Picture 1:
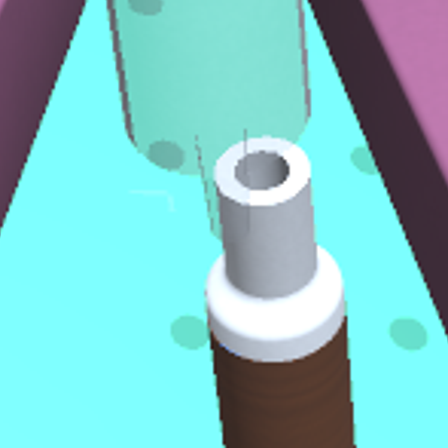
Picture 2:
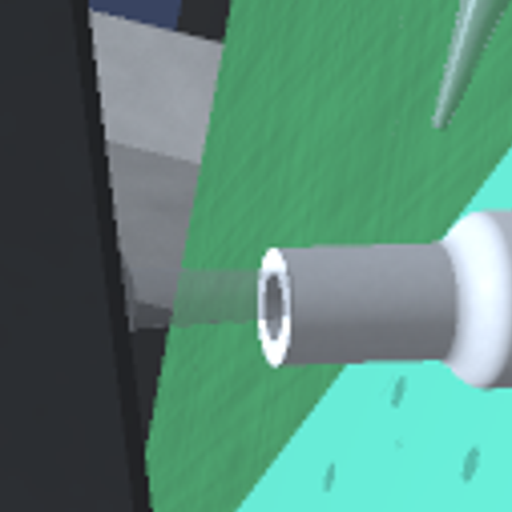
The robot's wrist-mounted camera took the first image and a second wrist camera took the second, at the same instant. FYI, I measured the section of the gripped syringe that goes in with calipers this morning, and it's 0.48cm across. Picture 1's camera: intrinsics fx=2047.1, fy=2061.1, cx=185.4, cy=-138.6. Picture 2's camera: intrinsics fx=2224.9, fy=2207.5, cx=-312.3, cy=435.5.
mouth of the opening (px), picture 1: x=262, y=170
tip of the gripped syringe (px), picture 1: x=230, y=228
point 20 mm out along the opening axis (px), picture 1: x=246, y=19
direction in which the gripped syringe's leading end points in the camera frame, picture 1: [0.09, 0.81, 0.58]
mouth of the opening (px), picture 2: x=273, y=307
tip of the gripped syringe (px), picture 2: x=288, y=293
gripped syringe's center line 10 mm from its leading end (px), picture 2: x=160, y=298
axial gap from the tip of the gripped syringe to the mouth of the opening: 2 mm
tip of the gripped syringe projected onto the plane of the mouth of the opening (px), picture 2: x=308, y=293
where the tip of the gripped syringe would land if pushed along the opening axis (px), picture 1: x=232, y=239
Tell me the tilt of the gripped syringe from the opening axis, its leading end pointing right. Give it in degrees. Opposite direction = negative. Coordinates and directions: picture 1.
0
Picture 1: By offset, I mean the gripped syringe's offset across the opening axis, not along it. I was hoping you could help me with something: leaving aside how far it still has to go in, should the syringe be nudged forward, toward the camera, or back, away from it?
back
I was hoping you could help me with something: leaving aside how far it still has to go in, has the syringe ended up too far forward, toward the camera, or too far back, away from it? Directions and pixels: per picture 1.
forward
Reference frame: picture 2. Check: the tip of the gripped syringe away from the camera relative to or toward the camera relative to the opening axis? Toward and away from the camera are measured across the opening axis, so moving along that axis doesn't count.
toward
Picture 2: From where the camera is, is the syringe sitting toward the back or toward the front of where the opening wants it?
front
